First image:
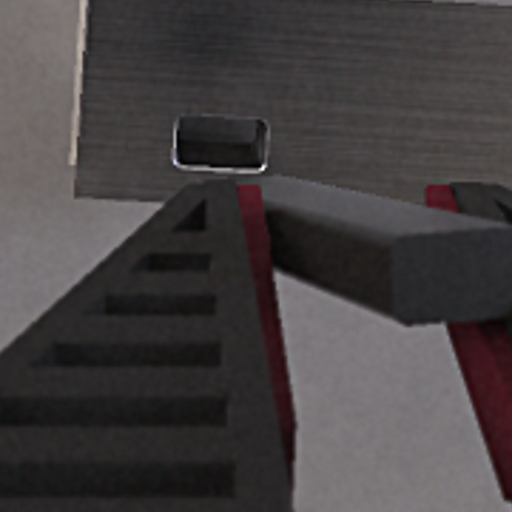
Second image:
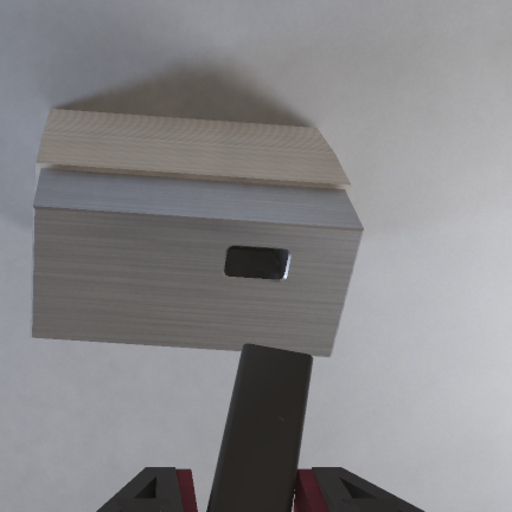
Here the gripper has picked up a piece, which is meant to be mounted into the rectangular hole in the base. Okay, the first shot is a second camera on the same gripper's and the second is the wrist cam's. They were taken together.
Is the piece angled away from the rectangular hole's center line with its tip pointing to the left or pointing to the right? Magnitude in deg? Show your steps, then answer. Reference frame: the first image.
Tip at x=241, y=208
30 mm back along its center line: x=356, y=243
If it were straight, that would be at x=272, y=334
The difference has a component of 103.6 px to the right
At about 11.55 px/mm, that's 103.6 / 11.55 = 9.0 mm
Its tail end leans asin(9.0 / 30) = 17° that way, so its tip points to the left
So: 17° left
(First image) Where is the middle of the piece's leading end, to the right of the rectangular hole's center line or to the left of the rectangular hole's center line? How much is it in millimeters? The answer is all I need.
0.5 mm right
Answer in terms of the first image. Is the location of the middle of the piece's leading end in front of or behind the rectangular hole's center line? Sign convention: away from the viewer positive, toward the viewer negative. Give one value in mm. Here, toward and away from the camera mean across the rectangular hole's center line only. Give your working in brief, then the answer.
The first image: tip at x=241, y=208, rectangular hole at x=221, y=143
The second image: tip at x=276, y=361, rectangular hole at x=256, y=264
Let g be the gap along the axis, d the offset away from the first image's camera, and s the offset to the right in the first image
s ≈ 0.5 mm
In the first image it looks 7.2 mm out along the axis: 0.32 g + 0.95 d = 7.2
In the second image it looks 16.1 mm out along the axis: 0.53 g - 0.85 d - 0.04 s = 16.1
Solving: g = 27.6 mm, d = -1.7 mm
So: -1.7
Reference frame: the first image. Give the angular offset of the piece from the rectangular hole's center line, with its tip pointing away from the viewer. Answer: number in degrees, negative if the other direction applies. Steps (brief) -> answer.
Tip at x=241, y=208
30 mm back along its center line: x=356, y=243
If it were straight, that would be at x=272, y=334
The difference has a component of 59.6 px toward the viewer
At about 11.0 px/mm, that's 59.6 / 11.0 = 5.4 mm
Its tail end leans asin(5.4 / 30) = 10° that way, so its tip points away from the viewer
So: +10
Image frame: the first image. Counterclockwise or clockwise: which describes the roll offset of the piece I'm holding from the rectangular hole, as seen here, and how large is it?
Counterclockwise, 4°.
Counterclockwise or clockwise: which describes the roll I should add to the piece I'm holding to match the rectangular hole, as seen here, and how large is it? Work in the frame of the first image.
Clockwise, 4°.
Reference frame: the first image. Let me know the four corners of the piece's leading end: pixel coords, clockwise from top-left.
x=190, y=180, x=288, y=174, x=291, y=235, x=192, y=242
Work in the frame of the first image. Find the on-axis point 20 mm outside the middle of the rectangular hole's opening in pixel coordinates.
x=234, y=198
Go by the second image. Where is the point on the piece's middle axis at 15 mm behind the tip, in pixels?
x=262, y=437
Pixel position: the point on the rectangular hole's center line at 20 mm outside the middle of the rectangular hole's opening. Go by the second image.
x=271, y=324
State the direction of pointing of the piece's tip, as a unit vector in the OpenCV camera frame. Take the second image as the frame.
[0.26, -0.70, 0.66]
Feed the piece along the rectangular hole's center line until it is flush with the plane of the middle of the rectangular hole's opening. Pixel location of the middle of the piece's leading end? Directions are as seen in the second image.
x=255, y=272
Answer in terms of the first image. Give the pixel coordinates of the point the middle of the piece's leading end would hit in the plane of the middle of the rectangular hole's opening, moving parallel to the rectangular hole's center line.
x=222, y=130
